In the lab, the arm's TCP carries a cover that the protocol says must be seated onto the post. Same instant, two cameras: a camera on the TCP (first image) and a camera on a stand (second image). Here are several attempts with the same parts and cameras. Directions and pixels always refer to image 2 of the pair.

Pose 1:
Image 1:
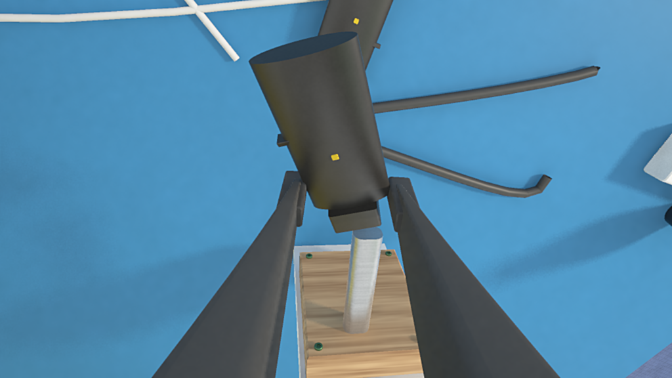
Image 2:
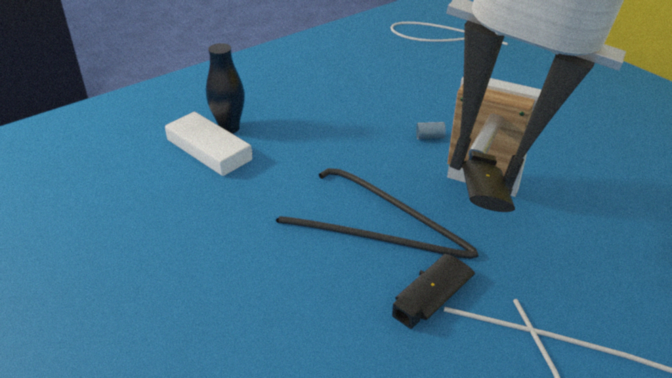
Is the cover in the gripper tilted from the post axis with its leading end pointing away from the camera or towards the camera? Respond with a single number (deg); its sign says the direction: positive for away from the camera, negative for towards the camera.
20
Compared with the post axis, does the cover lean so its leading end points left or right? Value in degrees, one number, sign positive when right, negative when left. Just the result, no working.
-15
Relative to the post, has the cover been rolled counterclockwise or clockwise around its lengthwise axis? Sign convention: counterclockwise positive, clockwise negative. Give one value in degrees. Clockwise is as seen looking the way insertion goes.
-8
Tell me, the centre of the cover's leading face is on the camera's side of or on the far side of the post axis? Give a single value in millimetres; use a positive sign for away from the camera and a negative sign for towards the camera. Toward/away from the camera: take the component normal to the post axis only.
-2.9
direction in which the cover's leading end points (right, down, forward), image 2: [0.10, -0.41, 0.91]
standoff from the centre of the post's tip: 10.0 mm

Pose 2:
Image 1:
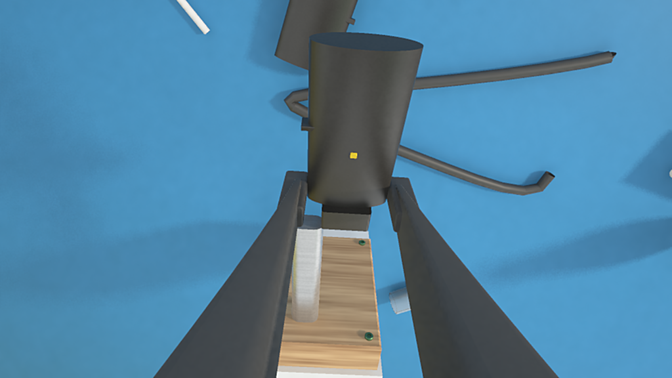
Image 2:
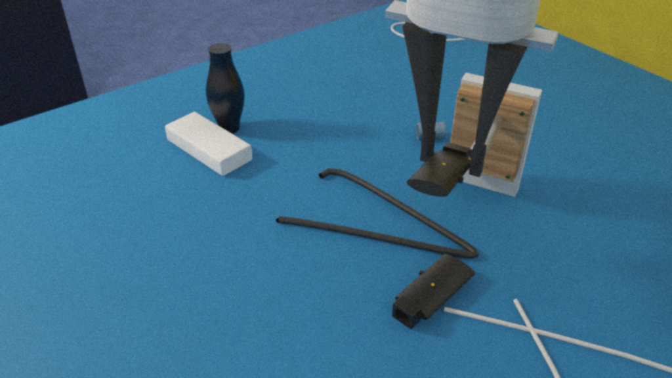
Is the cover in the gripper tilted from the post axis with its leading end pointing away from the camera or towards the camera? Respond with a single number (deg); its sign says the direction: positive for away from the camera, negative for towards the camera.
13
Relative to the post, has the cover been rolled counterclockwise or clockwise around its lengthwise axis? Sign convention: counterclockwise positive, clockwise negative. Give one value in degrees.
0
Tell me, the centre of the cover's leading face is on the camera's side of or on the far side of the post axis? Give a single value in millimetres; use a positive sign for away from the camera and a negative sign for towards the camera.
6.1
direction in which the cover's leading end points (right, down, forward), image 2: [0.43, -0.36, 0.83]
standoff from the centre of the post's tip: 2.6 mm

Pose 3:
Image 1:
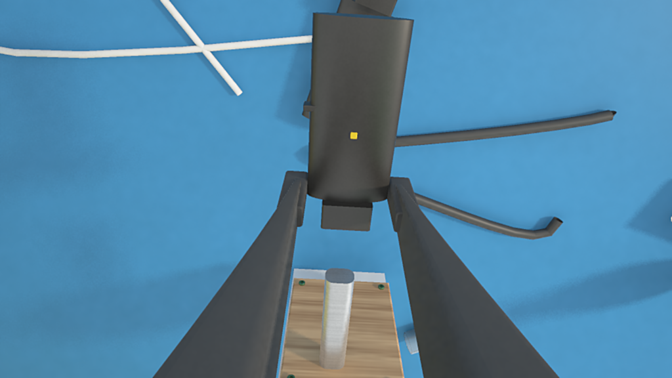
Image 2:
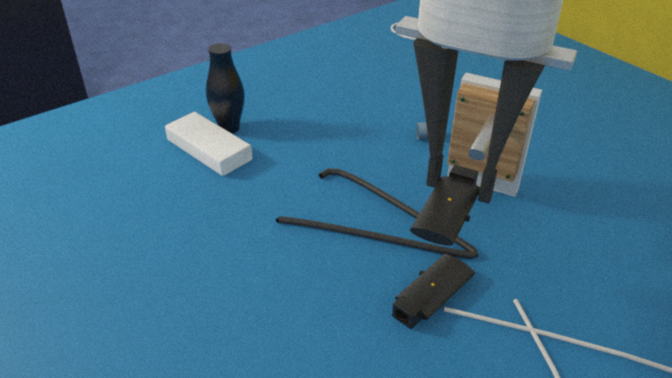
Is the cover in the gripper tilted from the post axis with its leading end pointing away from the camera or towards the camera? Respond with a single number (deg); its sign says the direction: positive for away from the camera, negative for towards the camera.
0
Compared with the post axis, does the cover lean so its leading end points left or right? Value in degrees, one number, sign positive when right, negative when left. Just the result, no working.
0
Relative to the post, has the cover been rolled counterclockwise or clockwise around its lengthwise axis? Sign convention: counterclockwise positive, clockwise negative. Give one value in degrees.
0
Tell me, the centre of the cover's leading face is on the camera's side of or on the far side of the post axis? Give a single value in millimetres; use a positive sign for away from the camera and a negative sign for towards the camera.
0.0
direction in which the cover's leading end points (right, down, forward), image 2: [0.44, -0.56, 0.70]
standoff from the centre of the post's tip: 29.0 mm

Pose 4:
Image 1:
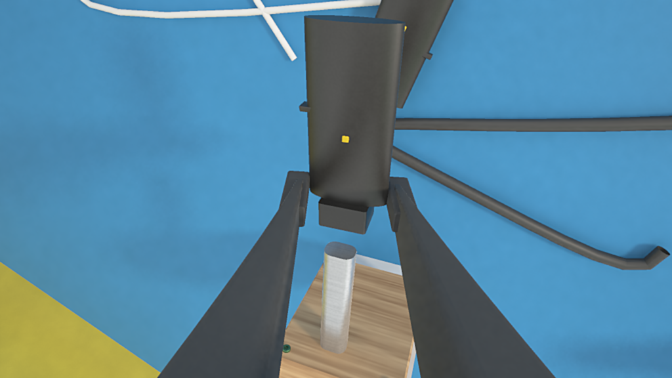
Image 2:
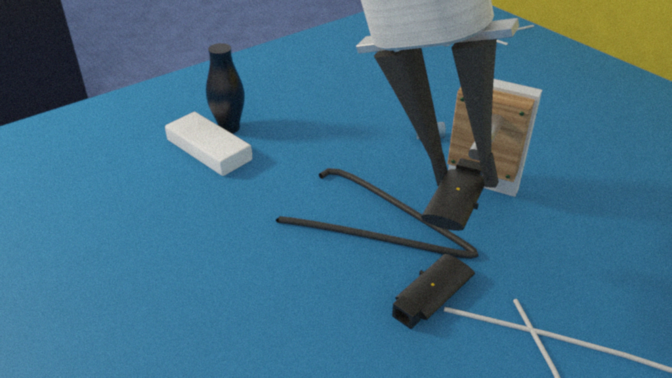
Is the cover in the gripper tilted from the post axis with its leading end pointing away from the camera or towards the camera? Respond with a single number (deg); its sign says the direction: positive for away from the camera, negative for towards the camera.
4
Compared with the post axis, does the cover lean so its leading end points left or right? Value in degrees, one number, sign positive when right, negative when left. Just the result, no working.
0
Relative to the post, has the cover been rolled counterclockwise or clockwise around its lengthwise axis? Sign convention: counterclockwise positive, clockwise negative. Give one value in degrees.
1
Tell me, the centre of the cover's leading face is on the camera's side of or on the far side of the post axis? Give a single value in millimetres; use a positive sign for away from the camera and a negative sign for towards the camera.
5.5
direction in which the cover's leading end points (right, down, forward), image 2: [0.42, -0.52, 0.74]
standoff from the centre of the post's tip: 11.5 mm

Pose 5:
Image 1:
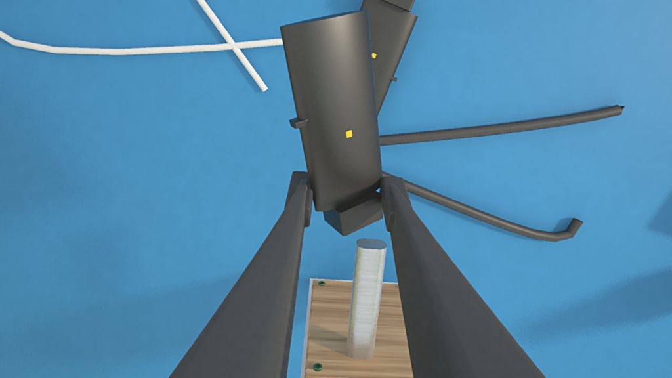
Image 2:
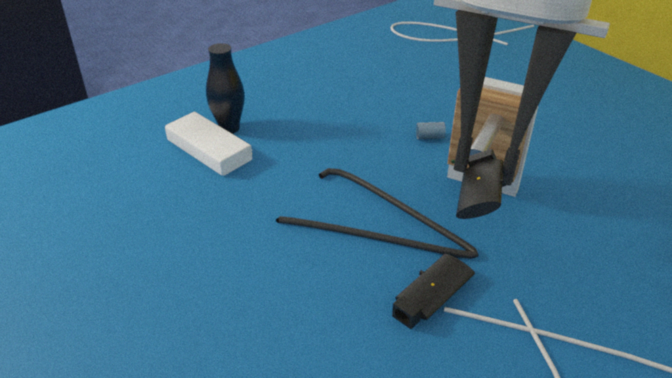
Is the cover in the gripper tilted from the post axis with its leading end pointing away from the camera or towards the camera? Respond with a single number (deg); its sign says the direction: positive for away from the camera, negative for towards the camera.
12
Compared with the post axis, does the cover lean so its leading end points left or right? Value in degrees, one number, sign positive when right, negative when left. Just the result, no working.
-9
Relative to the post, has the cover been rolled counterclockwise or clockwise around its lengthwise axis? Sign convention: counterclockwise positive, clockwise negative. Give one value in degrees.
30
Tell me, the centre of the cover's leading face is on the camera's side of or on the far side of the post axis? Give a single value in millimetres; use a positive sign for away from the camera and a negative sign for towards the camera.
-7.9
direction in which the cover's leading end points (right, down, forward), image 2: [0.25, -0.47, 0.84]
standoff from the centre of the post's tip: 13.3 mm
